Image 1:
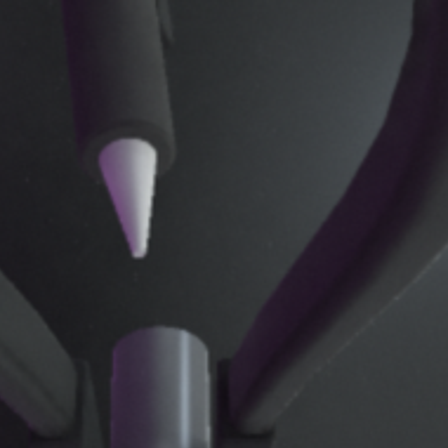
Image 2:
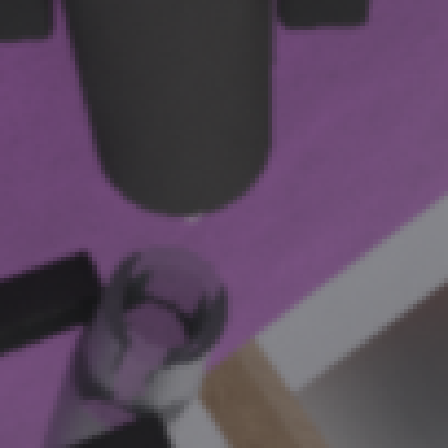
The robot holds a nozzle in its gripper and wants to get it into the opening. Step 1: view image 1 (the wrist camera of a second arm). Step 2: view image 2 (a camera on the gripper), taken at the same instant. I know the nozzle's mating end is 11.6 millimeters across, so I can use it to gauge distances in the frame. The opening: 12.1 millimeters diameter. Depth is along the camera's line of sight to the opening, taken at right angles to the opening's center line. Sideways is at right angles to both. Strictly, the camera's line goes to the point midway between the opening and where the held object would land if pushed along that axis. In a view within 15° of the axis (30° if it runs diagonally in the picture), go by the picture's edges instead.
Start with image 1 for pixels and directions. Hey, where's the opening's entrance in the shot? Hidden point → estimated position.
[160, 356]
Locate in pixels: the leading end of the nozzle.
[139, 254]
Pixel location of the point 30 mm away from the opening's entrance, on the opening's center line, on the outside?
[160, 231]
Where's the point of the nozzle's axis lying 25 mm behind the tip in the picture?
[125, 146]
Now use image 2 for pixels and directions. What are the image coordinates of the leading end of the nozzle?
[192, 211]
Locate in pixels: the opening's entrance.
[166, 305]
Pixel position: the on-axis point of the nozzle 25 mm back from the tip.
[182, 127]
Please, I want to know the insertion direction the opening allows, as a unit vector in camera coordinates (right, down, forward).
[-0.15, 0.42, 0.90]
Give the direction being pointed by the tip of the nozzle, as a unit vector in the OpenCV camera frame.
[0.04, 0.45, 0.89]
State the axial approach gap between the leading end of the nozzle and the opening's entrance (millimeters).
25.7 mm
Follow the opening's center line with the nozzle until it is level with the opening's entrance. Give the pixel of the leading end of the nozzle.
[164, 272]
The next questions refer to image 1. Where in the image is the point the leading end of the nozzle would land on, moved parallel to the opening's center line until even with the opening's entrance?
[137, 362]
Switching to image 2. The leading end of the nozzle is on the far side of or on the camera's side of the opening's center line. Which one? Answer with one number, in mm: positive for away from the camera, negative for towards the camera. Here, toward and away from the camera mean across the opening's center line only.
4.2
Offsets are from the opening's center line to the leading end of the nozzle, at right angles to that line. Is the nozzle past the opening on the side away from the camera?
Yes
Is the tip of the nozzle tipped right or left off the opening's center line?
right
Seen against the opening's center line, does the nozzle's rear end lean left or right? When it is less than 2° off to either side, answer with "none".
left
